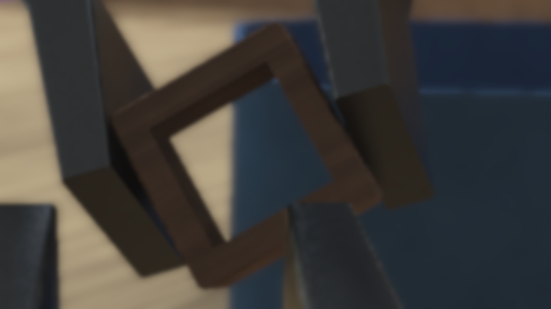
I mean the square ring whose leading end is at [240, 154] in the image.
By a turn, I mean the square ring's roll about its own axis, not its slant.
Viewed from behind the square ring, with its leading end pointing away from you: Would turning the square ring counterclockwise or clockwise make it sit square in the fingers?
Counterclockwise
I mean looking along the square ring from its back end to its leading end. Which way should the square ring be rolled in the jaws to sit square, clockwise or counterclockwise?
Counterclockwise
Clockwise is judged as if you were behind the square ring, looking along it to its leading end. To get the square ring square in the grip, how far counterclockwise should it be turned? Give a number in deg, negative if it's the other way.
14
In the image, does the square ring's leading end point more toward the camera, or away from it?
Toward
